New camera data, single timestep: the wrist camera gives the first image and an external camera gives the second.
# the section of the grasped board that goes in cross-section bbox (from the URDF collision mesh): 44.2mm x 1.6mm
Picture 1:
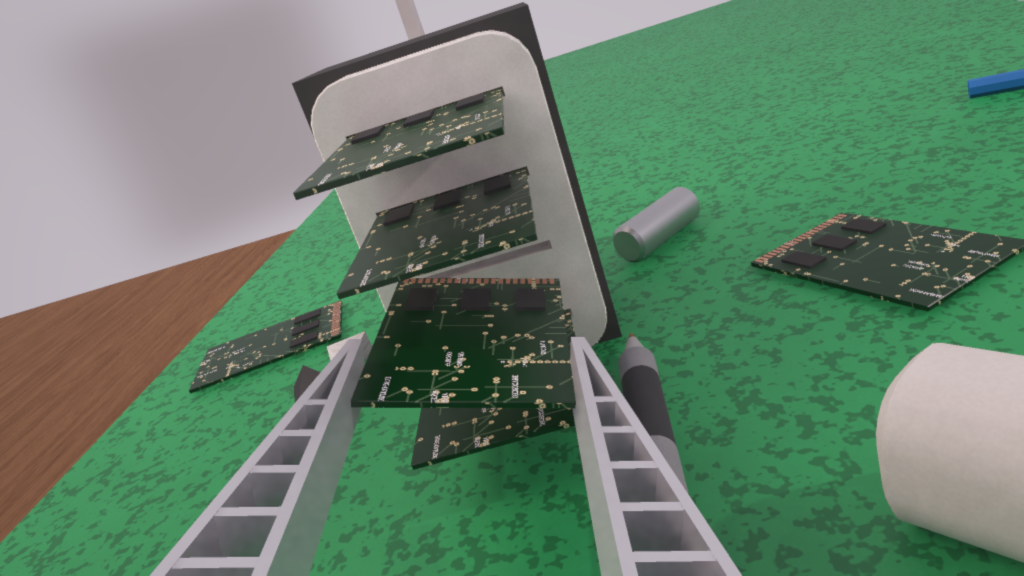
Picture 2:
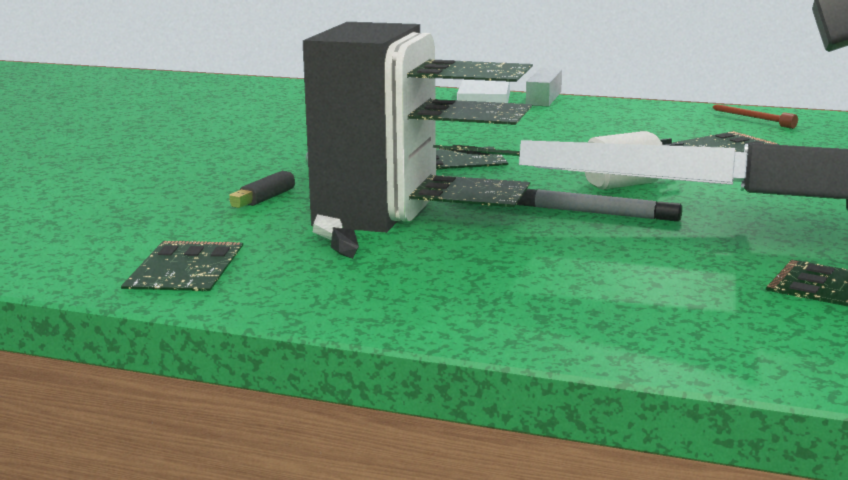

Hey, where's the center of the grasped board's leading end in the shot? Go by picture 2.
(444, 148)
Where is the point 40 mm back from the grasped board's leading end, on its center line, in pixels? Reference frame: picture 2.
(513, 153)
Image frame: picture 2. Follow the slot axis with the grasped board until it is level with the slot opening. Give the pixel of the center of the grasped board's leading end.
(420, 146)
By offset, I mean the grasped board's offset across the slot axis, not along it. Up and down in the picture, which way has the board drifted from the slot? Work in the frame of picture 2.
Up
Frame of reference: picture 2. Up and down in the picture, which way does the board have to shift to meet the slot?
Down
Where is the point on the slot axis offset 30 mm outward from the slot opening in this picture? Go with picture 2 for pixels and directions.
(471, 151)
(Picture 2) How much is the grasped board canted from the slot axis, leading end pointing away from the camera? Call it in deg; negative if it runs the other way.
2
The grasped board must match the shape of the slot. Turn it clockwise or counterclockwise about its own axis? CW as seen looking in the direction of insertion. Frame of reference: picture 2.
counterclockwise
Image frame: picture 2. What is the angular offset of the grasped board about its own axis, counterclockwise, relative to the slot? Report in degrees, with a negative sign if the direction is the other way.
-17
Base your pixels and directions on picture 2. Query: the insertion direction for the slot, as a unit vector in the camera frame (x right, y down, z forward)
[-0.96, -0.08, 0.27]
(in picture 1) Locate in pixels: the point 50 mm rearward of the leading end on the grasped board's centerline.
(468, 367)
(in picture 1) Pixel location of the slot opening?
(477, 266)
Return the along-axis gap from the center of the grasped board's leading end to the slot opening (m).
0.014 m
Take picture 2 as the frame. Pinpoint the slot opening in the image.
(420, 148)
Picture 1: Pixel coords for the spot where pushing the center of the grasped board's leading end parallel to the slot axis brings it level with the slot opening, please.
(480, 263)
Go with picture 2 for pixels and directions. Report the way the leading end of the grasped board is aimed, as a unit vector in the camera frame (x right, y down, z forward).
[-0.95, -0.09, 0.29]
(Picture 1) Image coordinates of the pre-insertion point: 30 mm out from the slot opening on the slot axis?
(474, 306)
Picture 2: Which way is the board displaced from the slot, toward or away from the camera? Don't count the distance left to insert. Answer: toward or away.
away
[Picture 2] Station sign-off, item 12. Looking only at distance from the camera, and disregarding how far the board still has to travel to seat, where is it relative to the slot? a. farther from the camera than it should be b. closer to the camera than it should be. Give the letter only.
a
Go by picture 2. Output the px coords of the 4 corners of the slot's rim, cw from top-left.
(408, 155), (431, 136), (431, 140), (408, 160)
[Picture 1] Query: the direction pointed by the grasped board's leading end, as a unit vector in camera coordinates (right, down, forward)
[0.01, -0.38, 0.92]
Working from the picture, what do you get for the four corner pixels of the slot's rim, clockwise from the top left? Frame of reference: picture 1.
(403, 283), (549, 239), (552, 248), (406, 292)
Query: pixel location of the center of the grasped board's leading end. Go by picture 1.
(479, 280)
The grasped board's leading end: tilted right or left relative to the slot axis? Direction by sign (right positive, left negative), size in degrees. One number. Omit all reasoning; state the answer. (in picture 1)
2
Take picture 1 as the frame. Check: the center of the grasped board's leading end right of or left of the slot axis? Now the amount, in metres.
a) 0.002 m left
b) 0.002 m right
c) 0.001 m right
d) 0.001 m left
c
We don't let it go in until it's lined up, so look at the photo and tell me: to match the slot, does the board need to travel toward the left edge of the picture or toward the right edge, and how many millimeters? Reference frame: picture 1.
Toward the left edge, 1 mm
